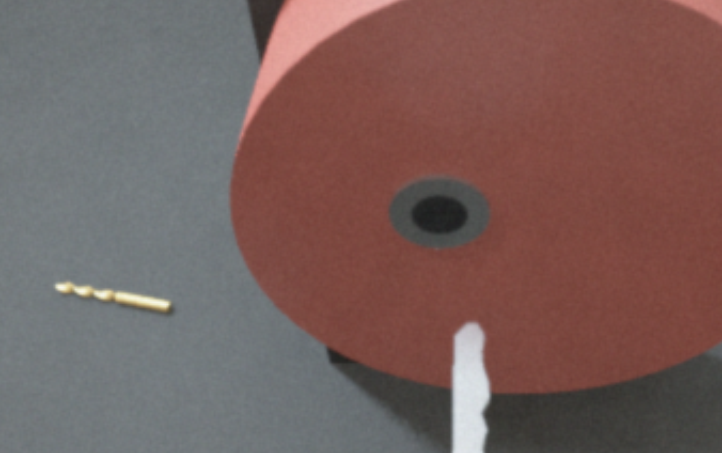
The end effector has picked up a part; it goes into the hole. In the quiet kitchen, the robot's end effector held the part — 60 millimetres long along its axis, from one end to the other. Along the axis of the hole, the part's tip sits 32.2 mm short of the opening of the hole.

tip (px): (472, 326)
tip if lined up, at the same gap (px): (435, 330)
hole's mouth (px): (439, 215)

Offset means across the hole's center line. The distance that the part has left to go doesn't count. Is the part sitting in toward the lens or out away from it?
in

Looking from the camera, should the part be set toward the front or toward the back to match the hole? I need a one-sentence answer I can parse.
It should be set toward the back.

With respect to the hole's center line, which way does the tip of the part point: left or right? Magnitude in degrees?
0°
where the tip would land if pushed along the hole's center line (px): (472, 211)
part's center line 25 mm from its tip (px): (472, 437)
